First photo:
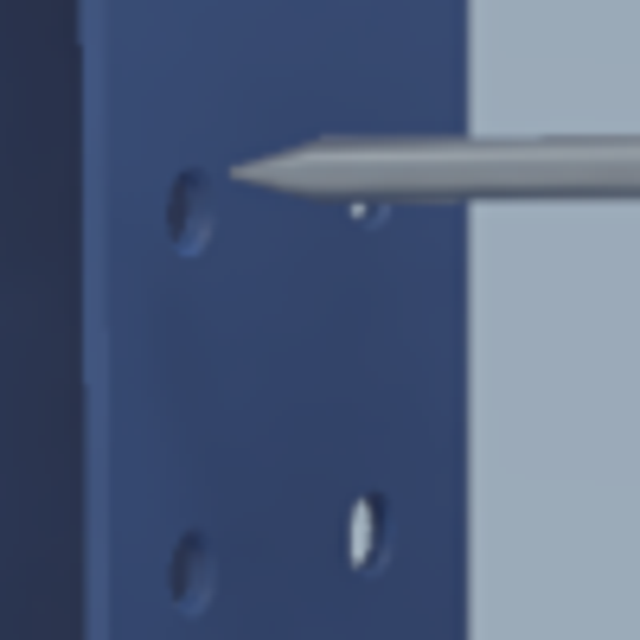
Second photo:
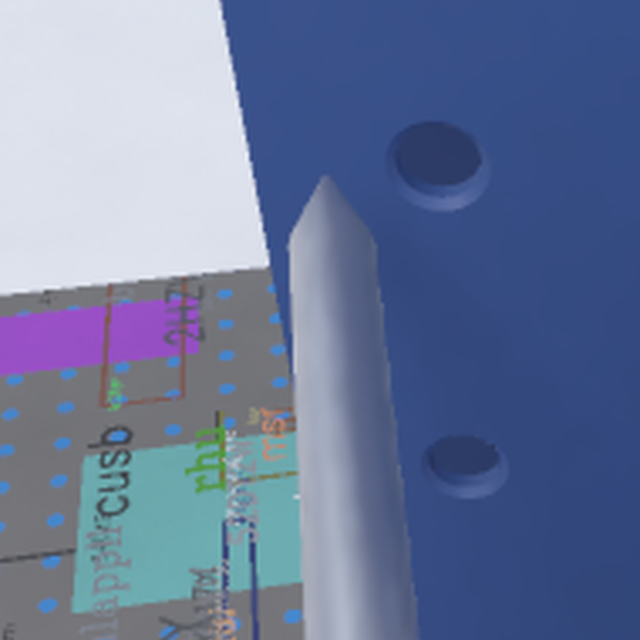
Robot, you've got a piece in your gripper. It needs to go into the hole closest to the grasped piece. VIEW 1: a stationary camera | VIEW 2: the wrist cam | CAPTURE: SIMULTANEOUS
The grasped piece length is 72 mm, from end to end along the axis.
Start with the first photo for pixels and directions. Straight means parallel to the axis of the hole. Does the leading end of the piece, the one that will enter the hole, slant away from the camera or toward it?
toward
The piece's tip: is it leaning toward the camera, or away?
toward
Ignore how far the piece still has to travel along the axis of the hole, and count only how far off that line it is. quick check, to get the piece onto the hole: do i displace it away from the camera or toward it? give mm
away from the camera, 6.6 mm
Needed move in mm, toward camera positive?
-6.6 mm
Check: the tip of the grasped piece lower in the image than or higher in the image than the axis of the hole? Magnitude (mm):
higher, 3.2 mm
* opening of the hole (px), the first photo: (191, 211)
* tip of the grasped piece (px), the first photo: (231, 173)
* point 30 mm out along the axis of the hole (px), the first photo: (509, 227)
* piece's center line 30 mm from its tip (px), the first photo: (582, 168)
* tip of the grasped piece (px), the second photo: (326, 181)
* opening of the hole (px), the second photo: (437, 167)
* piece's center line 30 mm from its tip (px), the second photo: (350, 488)
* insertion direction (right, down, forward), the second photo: [0.00, -0.71, 0.71]
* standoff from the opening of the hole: 7.6 mm
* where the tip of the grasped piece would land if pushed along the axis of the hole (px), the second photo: (342, 118)
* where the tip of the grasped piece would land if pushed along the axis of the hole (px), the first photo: (150, 169)
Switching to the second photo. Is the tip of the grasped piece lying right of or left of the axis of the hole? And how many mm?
left, 7.1 mm
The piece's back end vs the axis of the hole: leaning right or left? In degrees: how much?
right, 9.6°
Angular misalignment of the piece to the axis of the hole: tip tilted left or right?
left
